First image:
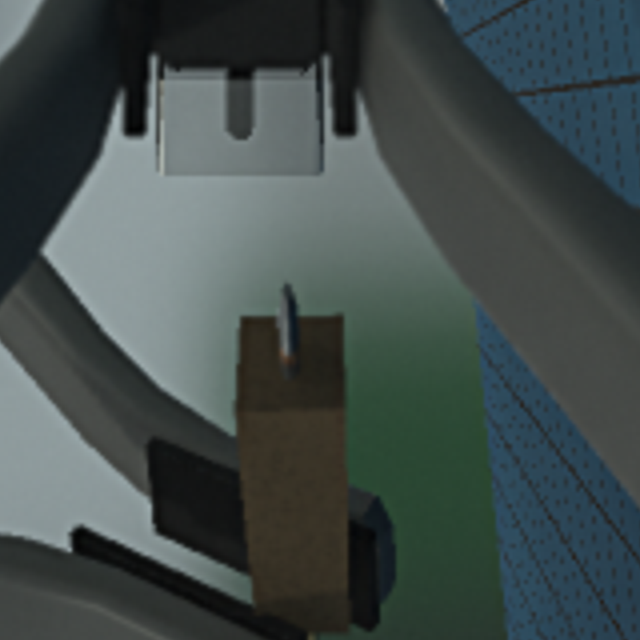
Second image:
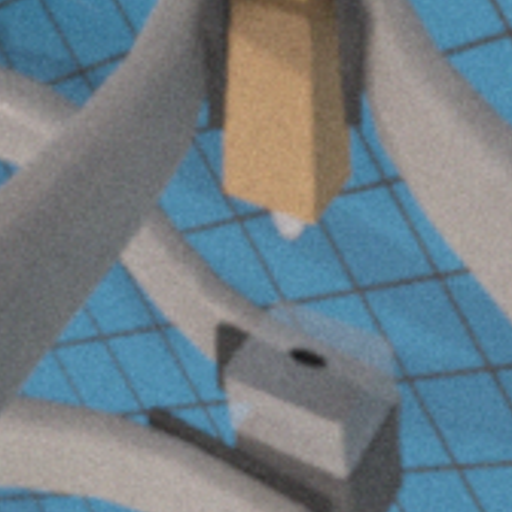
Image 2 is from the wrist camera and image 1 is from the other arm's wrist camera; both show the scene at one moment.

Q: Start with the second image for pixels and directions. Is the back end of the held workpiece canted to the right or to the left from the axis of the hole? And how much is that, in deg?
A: 5° right
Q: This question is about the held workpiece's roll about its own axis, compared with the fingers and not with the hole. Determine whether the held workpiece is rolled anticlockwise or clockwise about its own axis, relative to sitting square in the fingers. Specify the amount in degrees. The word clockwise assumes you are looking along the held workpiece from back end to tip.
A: 29° clockwise
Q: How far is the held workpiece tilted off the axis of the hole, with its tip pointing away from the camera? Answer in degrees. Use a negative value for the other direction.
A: 0
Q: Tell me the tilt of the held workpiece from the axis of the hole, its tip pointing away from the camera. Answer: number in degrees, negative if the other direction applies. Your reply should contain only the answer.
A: 0
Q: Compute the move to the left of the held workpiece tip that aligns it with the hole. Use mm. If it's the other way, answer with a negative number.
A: -0.4
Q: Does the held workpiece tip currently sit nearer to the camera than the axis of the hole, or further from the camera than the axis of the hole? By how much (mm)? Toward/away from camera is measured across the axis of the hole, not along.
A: 5.0 mm further
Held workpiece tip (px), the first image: x=287, y=290
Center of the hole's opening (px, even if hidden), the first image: x=239, y=124
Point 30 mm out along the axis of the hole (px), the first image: x=239, y=433
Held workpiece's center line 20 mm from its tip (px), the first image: x=297, y=480
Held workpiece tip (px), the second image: x=288, y=235
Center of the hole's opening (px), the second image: x=307, y=358
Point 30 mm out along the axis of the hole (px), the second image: x=281, y=144
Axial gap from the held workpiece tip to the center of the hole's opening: 13.4 mm
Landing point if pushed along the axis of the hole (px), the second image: x=300, y=325
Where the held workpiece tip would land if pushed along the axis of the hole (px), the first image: x=288, y=145
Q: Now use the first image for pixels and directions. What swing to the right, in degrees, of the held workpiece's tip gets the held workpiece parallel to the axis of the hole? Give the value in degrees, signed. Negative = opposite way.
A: 3
